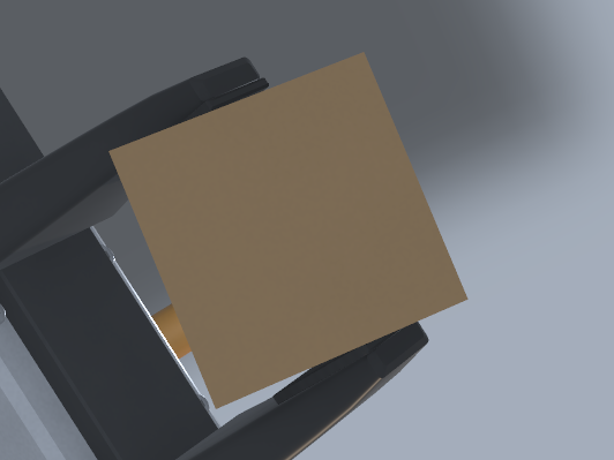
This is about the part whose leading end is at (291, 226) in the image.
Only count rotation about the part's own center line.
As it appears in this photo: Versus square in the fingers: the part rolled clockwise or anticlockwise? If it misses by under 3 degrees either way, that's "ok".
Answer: Clockwise
